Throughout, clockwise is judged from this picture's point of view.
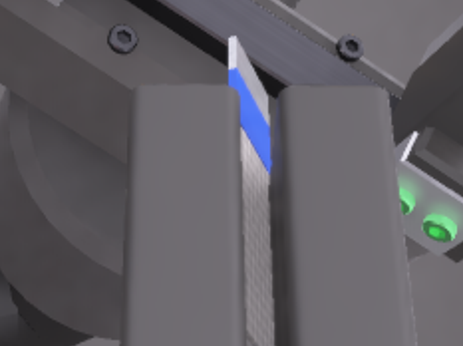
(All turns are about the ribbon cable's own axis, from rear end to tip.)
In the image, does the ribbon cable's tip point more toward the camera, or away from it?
Away
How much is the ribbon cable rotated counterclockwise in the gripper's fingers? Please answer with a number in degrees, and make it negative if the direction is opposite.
22.0
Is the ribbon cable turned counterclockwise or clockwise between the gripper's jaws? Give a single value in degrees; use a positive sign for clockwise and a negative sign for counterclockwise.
-22.0
